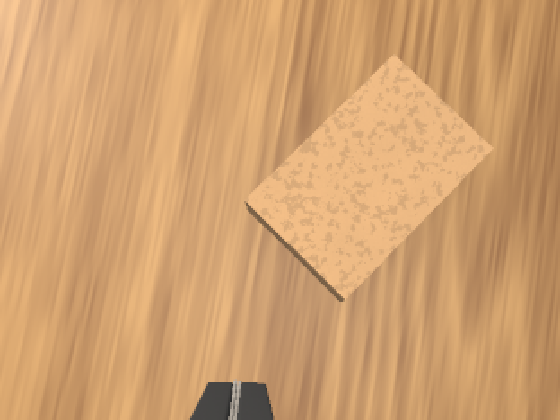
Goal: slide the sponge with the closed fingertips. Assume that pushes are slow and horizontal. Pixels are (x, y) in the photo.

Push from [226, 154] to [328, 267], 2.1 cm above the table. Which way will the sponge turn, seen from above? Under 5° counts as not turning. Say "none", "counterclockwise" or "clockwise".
counterclockwise
